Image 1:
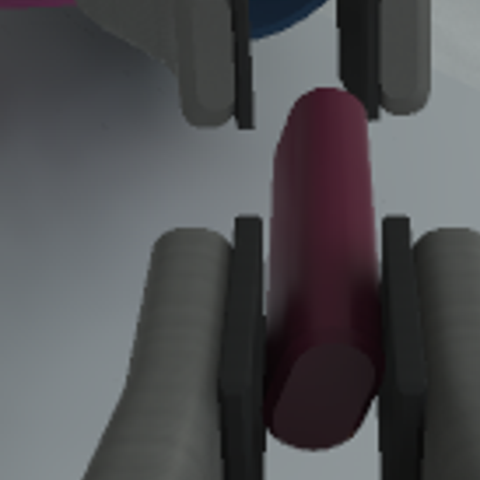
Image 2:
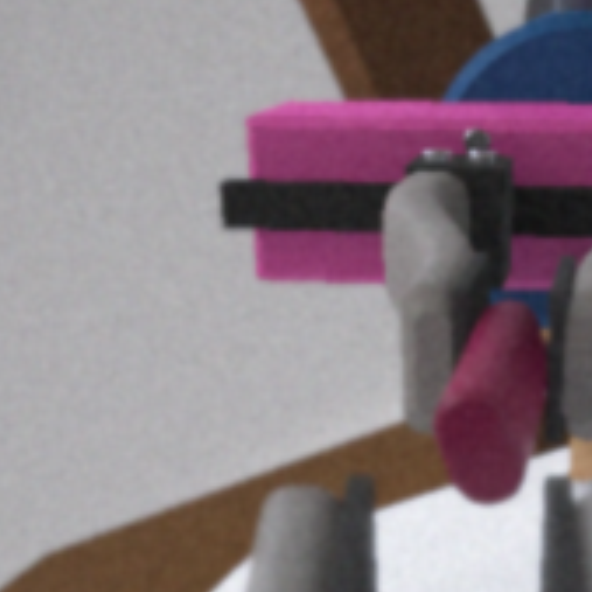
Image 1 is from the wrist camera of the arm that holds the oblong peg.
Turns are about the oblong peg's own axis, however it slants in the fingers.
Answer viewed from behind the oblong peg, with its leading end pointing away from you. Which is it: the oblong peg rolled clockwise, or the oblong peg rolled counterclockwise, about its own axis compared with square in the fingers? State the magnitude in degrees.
clockwise, 19 degrees
